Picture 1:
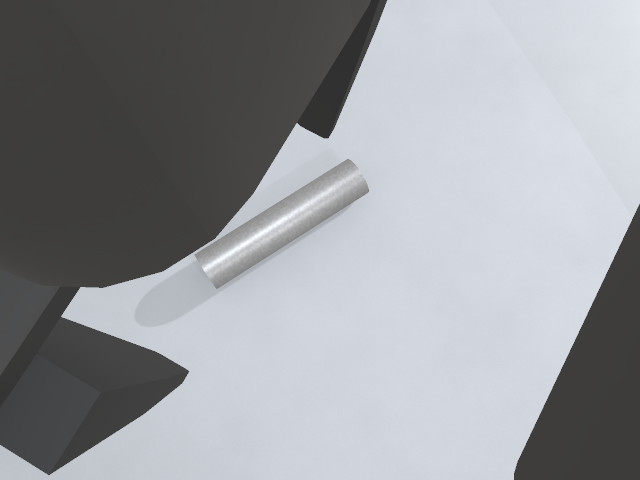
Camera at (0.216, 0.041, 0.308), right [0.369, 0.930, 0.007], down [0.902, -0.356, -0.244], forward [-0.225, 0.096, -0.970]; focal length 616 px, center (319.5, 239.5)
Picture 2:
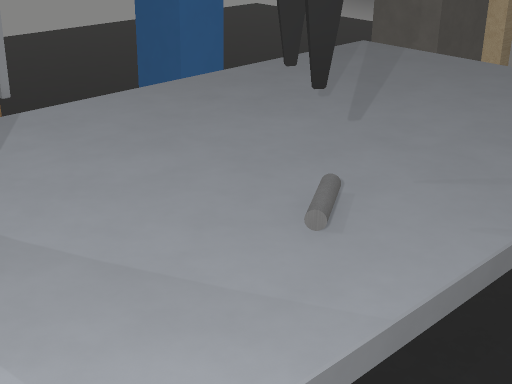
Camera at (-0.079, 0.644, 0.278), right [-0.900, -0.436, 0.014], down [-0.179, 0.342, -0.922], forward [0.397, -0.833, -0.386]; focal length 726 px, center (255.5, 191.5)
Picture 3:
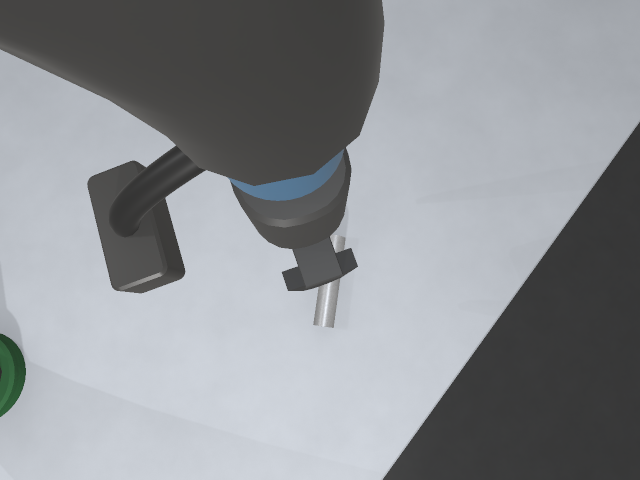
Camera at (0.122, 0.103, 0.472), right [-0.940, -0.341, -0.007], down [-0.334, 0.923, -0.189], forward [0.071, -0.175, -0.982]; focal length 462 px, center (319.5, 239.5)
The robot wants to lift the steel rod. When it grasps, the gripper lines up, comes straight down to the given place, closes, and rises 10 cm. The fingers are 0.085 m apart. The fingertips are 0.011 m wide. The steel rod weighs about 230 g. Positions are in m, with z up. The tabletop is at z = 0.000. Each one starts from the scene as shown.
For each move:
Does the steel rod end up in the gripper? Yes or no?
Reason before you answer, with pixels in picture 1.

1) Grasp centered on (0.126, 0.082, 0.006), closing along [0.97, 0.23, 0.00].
Open fingertips: (280, 134) and (375, 263)
Their height above the table: 0.006 m
Way in: clear.
The fingers overlap it by 0.014 m from their tips.
Width at the pads: 0.019 m
Once gripped, the pads press on it head-on.
Weight: about 230 g
Center of mass: (283, 222), 0.027 m horizontally from the middle of where it's gripped
The pads can hold that.
Answer: Yes

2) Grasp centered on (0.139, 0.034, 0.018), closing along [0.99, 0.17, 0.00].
Open fingertips: (202, 176) and (289, 322)
Their height above the table: 0.018 m
Way in: clear.
The fingers overlap it by 0.002 m from their tips.
They meet a corner or a slope.
That's too steep for friction to hold.
Answer: No

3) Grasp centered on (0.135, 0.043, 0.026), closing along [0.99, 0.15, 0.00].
Open fingertips: (215, 158) and (301, 308)
Their height above the table: 0.026 m
Way in: clear.
Between the pads: nothing. They close 0.005 m short of it.
Answer: No

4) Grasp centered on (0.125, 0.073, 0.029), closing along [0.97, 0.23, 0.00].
Open fingertips: (259, 120) and (360, 259)
Their height above the table: 0.029 m
Way in: clear.
Between the pads: nothing. They close 0.008 m short of it.
Answer: No

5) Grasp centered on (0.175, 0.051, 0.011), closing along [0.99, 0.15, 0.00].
Open fingertips: (261, 233) and (348, 385)
Their height above the table: 0.011 m
Way in: a finger hits the steel rod at (268, 224).
Answer: No

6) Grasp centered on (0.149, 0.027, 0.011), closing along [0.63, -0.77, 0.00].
Open fingertips: (192, 352) and (282, 202)
Their height above the table: 0.011 m
Way in: a finger hits the steel rod at (288, 202).
Answer: No
